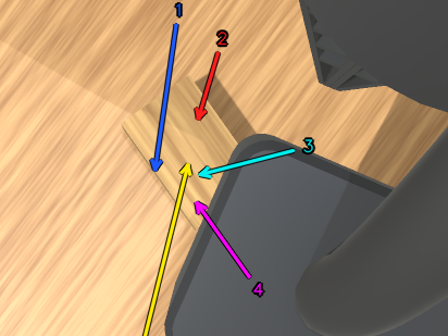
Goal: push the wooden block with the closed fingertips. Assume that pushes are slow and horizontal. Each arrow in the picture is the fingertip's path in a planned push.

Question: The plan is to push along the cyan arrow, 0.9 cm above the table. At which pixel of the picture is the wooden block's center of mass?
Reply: [191, 155]

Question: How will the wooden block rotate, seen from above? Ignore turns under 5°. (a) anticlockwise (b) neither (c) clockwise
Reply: c
